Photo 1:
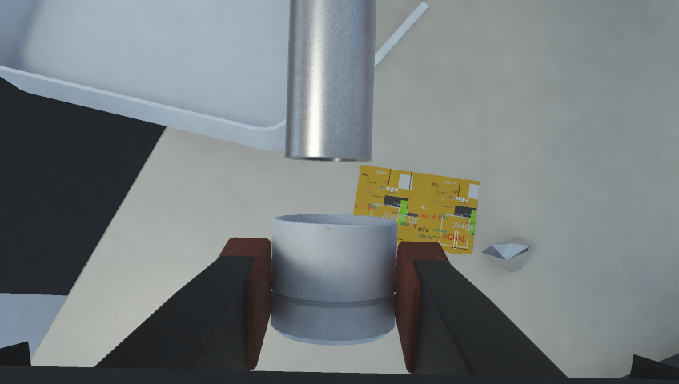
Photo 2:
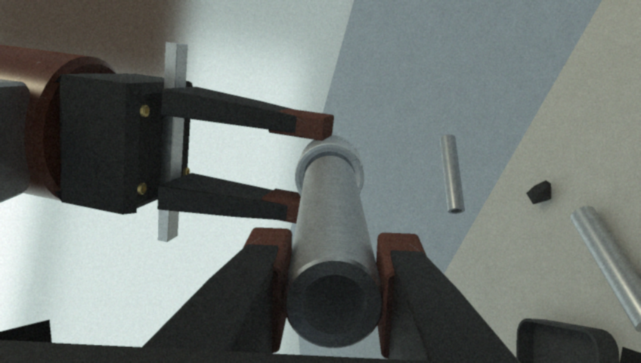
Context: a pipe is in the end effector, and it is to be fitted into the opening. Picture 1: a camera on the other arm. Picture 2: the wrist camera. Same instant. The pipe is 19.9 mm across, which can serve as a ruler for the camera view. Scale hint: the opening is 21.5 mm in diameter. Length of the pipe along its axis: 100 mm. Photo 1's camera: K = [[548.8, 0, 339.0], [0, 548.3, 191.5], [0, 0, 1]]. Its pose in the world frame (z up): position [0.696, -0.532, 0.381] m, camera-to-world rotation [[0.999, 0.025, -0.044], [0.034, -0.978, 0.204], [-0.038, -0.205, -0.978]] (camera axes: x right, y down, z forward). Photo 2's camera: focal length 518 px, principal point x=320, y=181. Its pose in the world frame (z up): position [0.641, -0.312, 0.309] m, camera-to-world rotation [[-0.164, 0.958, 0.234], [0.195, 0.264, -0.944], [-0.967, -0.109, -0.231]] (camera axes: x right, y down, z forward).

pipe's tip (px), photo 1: x=328, y=159
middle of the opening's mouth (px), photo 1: x=335, y=218
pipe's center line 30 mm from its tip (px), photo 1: x=332, y=28
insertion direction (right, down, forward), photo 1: [-0.02, 1.00, 0.03]
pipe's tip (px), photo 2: x=329, y=181
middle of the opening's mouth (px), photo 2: x=329, y=177
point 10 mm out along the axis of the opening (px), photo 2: x=328, y=183
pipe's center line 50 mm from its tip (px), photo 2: x=331, y=222
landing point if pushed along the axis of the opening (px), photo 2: x=330, y=173
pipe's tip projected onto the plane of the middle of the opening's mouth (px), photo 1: x=326, y=218
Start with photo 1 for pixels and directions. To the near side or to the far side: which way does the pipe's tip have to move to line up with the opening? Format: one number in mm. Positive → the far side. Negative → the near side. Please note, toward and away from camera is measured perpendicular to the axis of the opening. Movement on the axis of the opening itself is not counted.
-0.3
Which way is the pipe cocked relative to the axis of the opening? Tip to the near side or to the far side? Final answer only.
near side
